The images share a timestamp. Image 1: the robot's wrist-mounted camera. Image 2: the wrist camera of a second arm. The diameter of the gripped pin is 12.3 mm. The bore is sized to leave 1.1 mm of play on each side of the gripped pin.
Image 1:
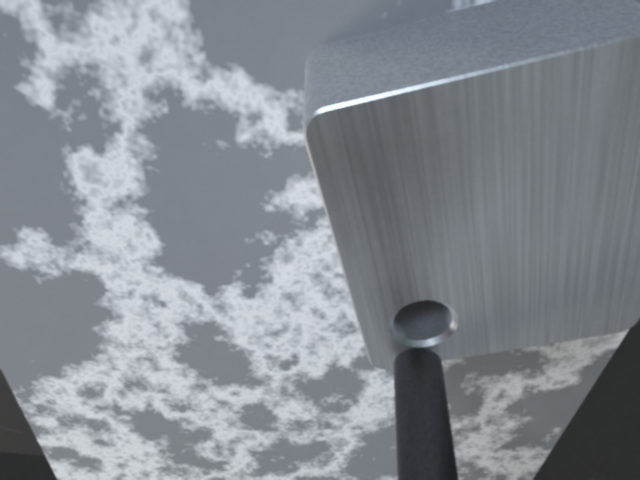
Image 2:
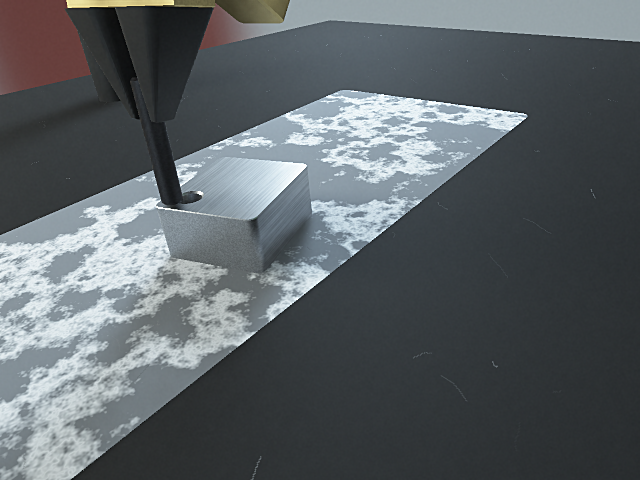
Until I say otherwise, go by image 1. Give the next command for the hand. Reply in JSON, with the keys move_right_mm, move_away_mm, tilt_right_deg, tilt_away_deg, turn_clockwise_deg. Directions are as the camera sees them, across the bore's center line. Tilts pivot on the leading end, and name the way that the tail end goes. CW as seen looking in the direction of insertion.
{"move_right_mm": 3.4, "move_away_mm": -11.3, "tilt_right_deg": 4, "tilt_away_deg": 6, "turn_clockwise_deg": 0}
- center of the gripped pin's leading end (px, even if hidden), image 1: (417, 361)
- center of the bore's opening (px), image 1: (423, 324)
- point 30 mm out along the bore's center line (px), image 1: (448, 436)
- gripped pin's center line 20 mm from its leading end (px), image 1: (423, 426)
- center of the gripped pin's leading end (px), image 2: (173, 202)
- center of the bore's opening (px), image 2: (189, 197)
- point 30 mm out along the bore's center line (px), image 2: (177, 150)
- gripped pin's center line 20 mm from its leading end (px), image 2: (164, 169)
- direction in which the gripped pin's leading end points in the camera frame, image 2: [0.11, 0.90, 0.41]
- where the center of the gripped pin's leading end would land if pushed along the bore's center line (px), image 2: (173, 205)
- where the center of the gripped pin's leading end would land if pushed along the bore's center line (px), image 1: (416, 355)
